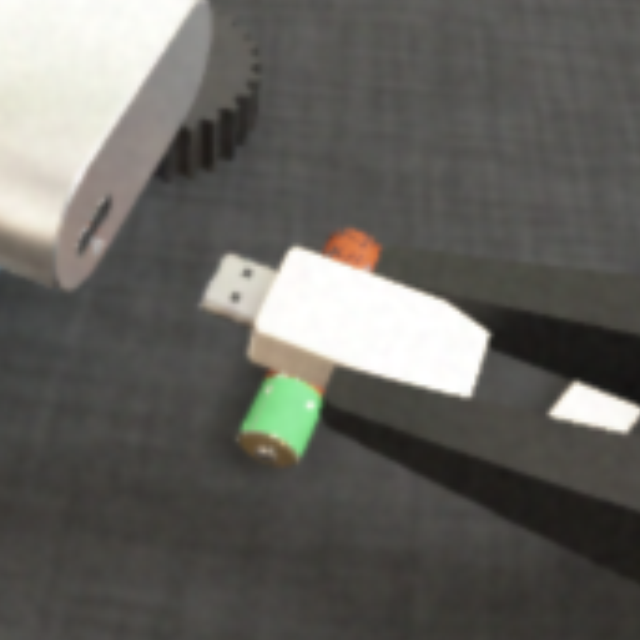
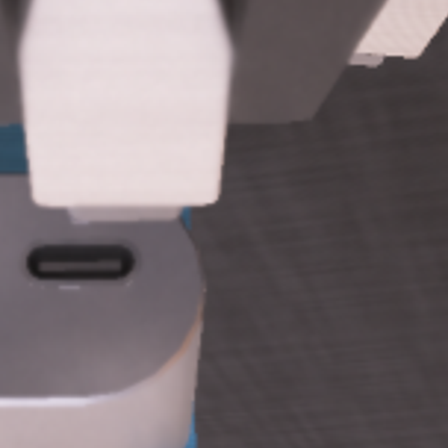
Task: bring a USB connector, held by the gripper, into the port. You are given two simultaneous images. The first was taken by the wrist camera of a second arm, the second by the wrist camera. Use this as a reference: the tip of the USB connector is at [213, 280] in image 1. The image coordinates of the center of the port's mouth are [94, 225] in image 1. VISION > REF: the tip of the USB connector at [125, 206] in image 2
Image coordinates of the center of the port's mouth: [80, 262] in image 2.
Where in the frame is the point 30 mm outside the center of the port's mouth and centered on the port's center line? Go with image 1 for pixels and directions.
[323, 304]
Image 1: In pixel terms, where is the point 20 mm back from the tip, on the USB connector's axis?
[375, 342]
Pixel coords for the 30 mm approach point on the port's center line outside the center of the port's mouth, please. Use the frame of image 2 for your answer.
[67, 90]
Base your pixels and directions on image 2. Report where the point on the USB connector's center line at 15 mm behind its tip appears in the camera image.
[125, 100]
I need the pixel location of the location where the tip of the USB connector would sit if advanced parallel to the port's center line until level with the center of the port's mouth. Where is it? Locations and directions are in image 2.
[126, 293]
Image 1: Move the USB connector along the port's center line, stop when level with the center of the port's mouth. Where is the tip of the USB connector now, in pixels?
[79, 232]
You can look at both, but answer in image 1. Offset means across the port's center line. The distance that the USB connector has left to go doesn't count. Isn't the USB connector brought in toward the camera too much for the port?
Yes
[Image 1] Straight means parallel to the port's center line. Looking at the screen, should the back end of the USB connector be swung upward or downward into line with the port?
upward
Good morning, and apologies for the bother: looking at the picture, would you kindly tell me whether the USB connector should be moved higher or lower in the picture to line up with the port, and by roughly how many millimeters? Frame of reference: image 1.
Higher, by 1.5 mm
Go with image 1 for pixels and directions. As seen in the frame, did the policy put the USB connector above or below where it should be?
Below
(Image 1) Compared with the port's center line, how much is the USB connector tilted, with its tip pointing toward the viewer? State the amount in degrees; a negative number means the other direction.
+2
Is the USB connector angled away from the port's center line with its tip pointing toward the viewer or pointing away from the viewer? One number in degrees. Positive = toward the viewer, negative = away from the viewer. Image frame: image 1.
+2
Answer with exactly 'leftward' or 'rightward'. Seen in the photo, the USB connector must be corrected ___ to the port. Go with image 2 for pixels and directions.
leftward
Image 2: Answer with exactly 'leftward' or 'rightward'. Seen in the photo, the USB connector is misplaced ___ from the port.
rightward
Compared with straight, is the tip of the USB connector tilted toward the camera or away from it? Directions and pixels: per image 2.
The tip is tilted 3° toward the camera.
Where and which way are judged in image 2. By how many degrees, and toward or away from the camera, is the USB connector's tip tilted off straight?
3 degrees, toward the camera.
